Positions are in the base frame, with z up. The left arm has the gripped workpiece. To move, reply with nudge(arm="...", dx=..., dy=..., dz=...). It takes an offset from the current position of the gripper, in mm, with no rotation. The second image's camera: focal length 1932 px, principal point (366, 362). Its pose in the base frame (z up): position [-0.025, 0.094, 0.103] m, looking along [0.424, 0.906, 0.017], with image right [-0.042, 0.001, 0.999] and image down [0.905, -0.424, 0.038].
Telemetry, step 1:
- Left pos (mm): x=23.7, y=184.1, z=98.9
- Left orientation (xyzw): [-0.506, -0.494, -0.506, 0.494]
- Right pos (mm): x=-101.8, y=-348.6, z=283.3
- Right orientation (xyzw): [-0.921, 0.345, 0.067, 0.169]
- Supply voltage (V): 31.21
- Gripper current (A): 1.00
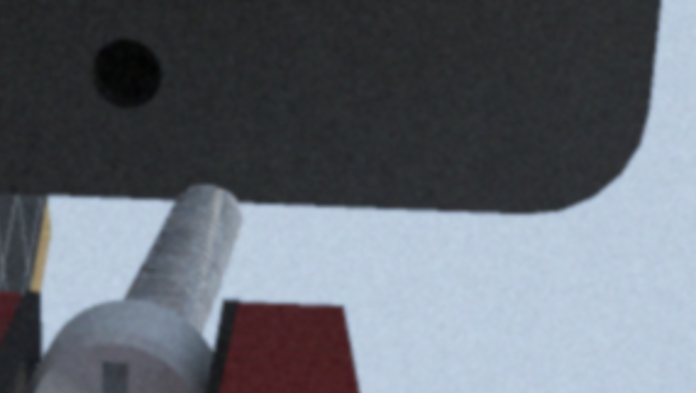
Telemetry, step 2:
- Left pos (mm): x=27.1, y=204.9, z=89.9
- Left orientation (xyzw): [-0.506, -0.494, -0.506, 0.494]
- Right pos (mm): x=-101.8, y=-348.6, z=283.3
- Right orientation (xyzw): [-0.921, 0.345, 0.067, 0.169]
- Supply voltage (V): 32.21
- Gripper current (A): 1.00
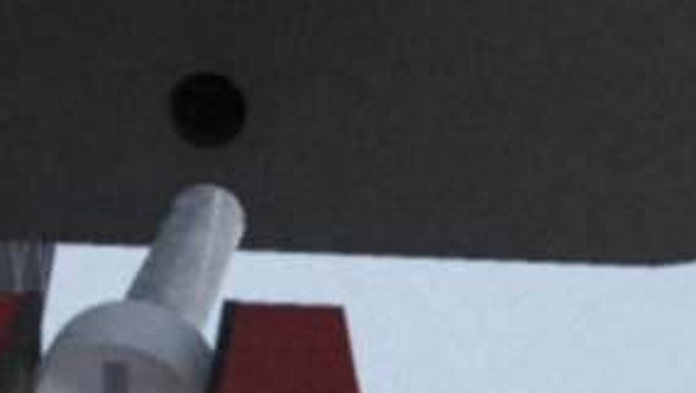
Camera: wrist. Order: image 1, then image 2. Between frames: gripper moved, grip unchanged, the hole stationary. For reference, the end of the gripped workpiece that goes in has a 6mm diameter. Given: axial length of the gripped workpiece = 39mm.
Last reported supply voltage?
32.21 V
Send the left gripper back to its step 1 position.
nudge(arm="left", dx=-3.4, dy=-20.8, dz=9.0)
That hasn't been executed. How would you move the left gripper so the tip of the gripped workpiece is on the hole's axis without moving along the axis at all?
nudge(arm="left", dx=-6.2, dy=0.0, dz=-0.7)
